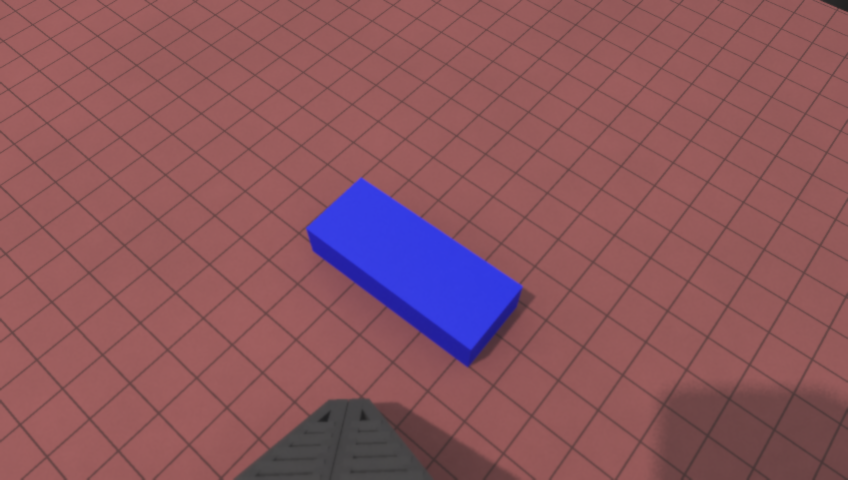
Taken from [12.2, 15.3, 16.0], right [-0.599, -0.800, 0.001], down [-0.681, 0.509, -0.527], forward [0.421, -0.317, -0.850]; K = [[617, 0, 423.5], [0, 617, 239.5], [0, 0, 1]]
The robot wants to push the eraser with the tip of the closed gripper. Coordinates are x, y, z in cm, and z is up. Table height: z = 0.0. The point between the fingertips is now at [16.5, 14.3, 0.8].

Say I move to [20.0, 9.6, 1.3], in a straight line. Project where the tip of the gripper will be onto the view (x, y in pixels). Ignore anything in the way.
[418, 221]

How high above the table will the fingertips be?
1.3 cm

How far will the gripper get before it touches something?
About 3.3 cm

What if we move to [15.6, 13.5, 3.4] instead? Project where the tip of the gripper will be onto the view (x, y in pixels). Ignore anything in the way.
[394, 405]

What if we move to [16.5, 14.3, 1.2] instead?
[349, 422]

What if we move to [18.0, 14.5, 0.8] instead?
[308, 383]

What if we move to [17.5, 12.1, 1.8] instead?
[396, 330]

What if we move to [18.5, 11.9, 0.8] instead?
[381, 312]
